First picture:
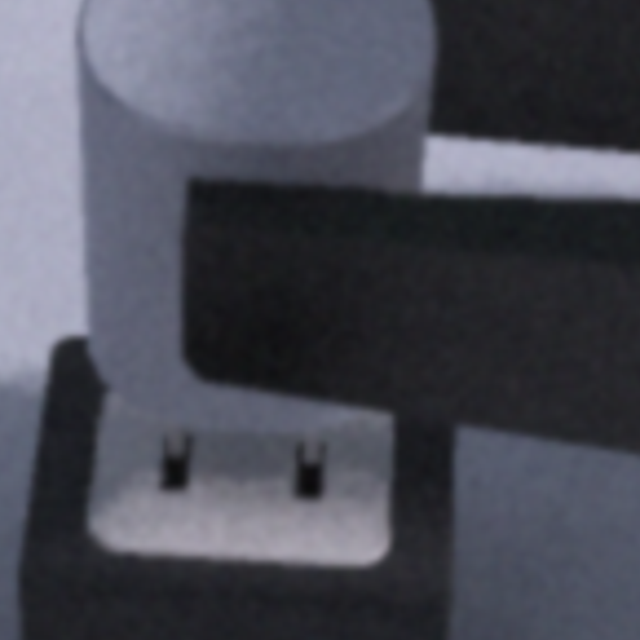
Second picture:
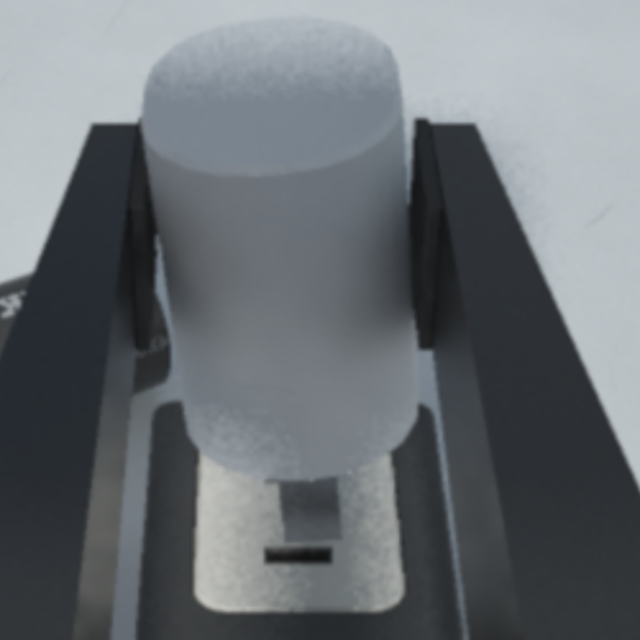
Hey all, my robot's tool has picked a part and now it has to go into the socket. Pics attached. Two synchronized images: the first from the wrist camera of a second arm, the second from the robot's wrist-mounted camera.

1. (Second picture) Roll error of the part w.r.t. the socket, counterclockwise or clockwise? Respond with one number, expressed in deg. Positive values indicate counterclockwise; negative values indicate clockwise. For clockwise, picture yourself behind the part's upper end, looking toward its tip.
0
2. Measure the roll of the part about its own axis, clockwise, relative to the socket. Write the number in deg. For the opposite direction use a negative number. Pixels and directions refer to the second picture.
0
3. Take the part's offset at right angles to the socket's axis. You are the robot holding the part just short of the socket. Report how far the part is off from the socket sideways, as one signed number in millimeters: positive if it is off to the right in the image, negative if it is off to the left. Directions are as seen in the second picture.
+1.6 mm
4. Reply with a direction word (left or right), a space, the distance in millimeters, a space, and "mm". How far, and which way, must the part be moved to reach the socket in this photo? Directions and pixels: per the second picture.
left 1.6 mm
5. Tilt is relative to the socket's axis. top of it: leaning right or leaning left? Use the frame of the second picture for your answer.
left
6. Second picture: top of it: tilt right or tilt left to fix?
right
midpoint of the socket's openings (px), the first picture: (243, 466)
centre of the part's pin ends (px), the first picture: (245, 436)
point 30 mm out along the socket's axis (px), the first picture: (251, 233)
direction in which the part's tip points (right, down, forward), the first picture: [0.00, 0.63, 0.77]
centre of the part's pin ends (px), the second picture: (312, 497)
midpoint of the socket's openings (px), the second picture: (297, 513)
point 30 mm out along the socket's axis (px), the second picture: (300, 302)
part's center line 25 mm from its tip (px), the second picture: (294, 321)
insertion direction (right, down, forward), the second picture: [0.00, 0.84, 0.54]
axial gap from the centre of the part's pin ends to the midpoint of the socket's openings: 2.5 mm
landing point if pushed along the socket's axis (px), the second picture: (311, 514)
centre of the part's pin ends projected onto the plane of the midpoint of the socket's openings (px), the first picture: (244, 454)
